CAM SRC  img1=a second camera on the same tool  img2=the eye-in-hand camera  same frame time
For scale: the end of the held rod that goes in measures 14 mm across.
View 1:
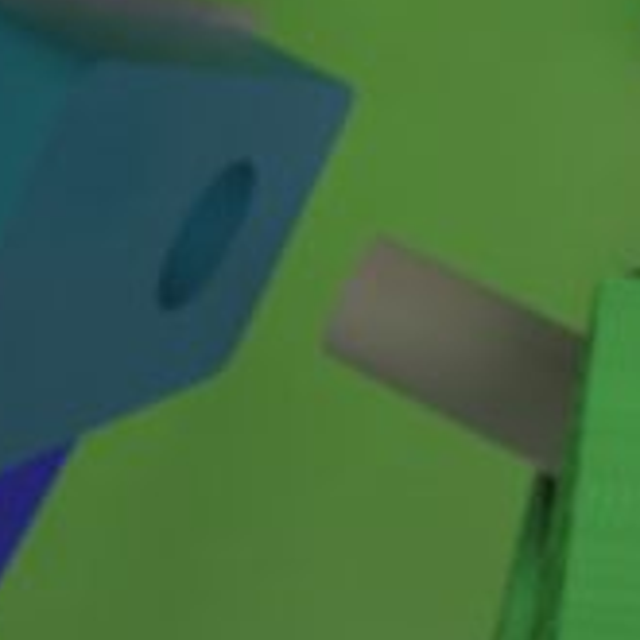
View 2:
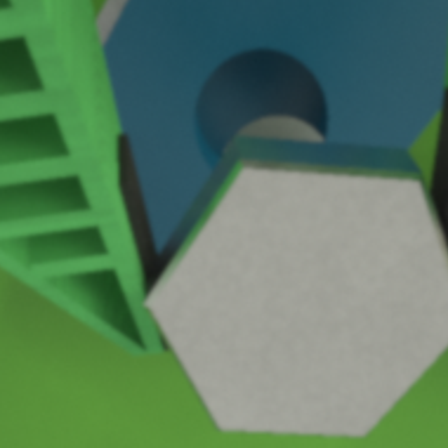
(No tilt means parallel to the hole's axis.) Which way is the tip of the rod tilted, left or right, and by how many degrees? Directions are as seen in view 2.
Left, 2 degrees
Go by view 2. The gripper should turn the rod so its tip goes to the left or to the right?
So the tip goes to the right.
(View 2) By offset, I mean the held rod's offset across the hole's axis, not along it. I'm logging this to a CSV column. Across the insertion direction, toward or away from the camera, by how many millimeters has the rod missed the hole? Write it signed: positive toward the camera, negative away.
-1.7
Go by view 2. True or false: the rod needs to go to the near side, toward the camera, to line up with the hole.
True
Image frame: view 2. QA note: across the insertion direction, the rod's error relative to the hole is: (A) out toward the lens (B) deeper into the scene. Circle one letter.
B
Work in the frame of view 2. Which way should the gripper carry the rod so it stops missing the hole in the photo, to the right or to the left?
It should carry it to the left.
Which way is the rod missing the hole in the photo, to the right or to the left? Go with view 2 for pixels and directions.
It's missing it to the right.
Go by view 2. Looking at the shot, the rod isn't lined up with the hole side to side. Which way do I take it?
Left
